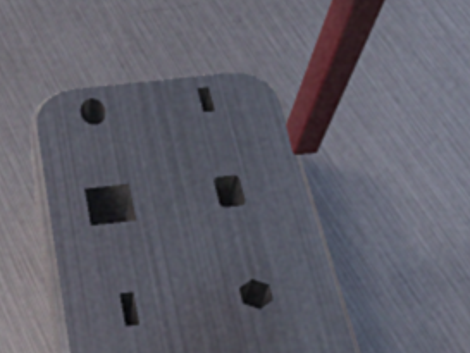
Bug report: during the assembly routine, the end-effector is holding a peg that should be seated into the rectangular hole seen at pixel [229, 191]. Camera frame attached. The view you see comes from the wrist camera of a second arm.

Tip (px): (302, 137)
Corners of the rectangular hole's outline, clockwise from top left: (212, 177), (238, 174), (246, 205), (220, 208)
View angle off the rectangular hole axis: 39°
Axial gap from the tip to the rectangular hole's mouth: 29.4 mm
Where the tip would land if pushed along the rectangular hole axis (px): (269, 228)
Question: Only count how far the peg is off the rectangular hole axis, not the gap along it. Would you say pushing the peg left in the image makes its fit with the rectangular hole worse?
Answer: No
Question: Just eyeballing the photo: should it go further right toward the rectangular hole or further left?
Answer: It should go further left.
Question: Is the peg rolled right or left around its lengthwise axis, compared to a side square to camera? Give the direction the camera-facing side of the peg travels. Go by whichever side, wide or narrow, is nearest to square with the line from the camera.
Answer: Right
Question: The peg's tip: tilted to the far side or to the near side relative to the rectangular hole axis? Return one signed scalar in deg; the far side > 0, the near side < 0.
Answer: 4
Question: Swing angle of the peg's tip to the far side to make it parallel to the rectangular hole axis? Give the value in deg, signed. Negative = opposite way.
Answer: -4
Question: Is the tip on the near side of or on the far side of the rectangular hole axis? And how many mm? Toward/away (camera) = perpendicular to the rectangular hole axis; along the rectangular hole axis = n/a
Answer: Near side, 7.3 mm
